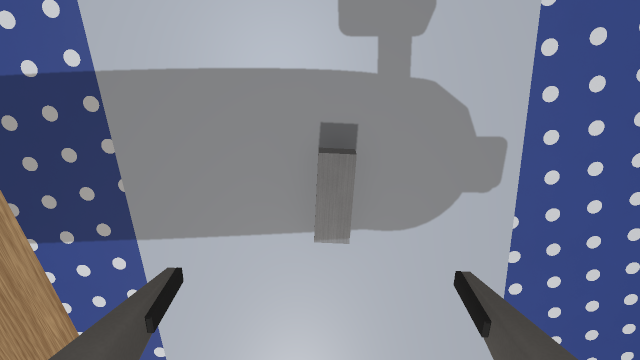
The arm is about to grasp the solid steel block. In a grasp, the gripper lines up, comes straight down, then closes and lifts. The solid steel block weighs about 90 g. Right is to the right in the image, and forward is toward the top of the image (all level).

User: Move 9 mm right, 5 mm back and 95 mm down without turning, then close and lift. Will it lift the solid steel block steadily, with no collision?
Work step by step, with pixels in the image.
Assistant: Open fingertips: (258, 184) and (413, 186)
Their height above the table: 7 mm
Way in: clear.
The fingers overlap it by 3 mm from their tips.
Width at the pads: 20 mm
Once gripped, the pads press on it head-on.
Weight: about 90 g
Center of mass: (334, 196), 8 mm horizontally from the middle of where it's gripped
The pads can hold that.
Answer: Yes
